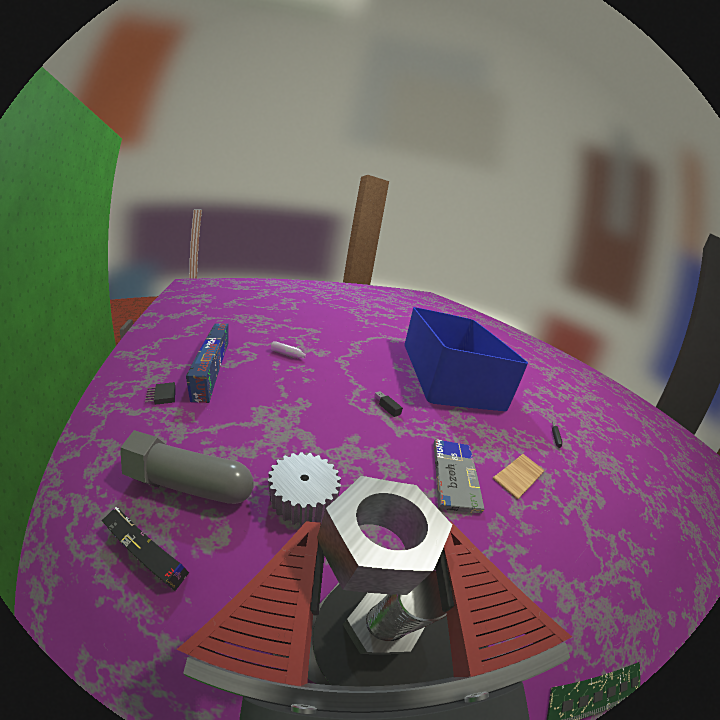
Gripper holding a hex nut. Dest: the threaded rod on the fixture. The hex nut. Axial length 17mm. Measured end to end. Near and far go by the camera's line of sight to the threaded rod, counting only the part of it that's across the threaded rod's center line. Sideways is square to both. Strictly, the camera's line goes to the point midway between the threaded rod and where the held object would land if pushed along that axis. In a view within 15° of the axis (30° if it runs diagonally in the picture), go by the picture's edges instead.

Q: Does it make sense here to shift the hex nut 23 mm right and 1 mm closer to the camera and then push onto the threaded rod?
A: Not yet. Tilt the hex nut's back end 7 degrees closer to the camera, pivoting on its leading end. Then make that move, and push it straight on.

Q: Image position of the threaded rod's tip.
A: (428, 593)

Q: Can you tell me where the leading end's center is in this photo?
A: (374, 549)

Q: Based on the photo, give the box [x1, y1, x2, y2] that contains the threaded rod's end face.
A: [400, 569, 455, 619]

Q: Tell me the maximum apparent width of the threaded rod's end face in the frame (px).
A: 55 px

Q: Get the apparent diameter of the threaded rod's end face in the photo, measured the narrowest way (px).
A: 49 px

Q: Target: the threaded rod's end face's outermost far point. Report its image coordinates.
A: (442, 573)

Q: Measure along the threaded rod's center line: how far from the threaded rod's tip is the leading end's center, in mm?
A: 4 mm

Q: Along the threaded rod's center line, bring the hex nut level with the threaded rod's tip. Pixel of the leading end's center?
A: (372, 553)

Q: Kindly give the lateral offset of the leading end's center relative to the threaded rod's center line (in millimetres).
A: 23 mm
